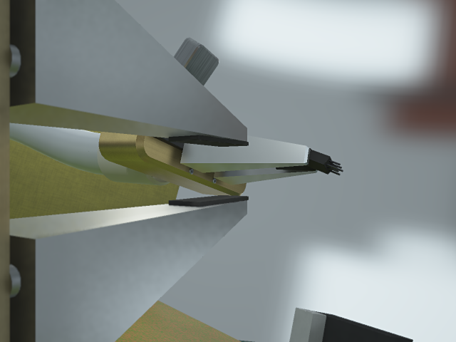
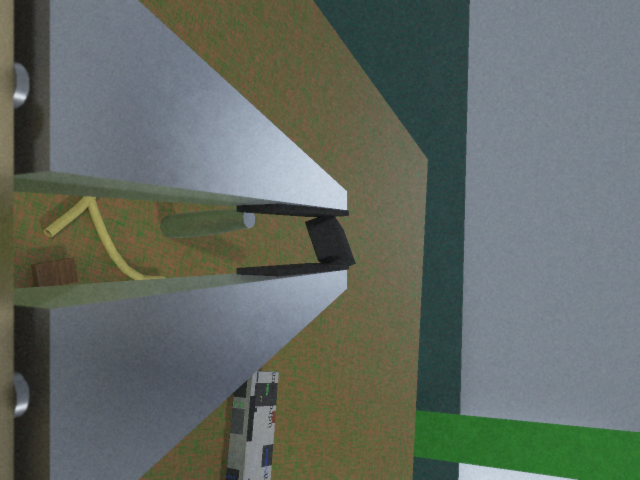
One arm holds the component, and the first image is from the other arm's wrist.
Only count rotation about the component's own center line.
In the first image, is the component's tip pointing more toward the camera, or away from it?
toward

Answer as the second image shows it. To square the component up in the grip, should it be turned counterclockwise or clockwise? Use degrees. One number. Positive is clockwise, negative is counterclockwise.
21.0

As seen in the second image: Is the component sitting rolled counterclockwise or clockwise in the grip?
counterclockwise
